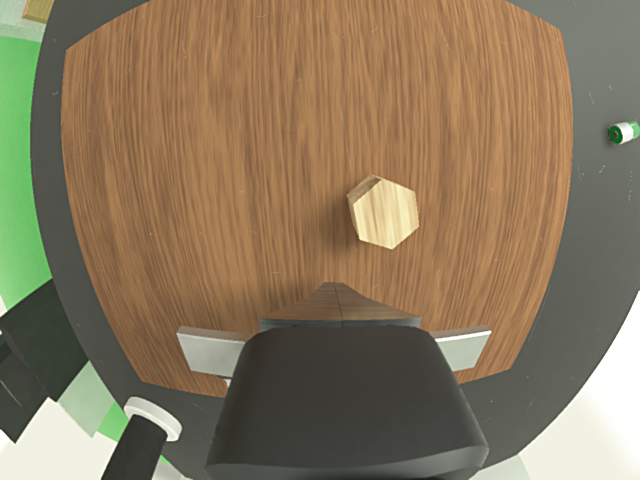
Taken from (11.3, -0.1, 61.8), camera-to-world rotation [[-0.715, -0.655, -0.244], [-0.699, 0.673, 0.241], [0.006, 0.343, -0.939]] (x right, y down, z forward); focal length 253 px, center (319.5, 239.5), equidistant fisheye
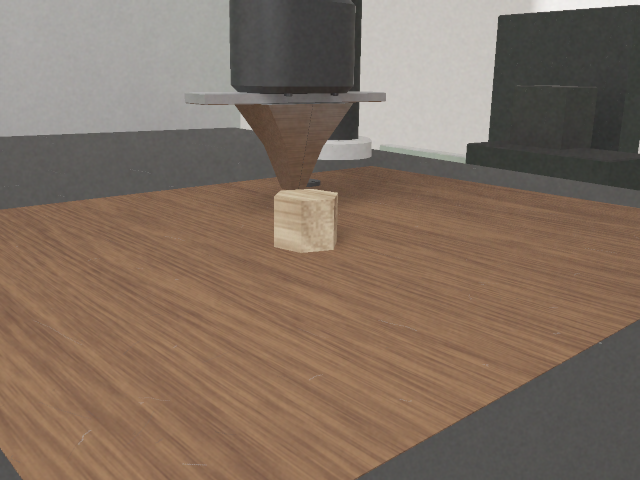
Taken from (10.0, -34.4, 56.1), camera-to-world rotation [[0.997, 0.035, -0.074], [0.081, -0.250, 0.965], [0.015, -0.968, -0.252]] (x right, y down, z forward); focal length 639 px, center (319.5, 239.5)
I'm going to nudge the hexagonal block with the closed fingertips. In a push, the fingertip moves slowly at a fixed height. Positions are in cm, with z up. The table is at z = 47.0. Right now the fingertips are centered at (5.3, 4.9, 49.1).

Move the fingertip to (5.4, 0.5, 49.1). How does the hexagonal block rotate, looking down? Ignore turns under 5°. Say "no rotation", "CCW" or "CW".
CCW
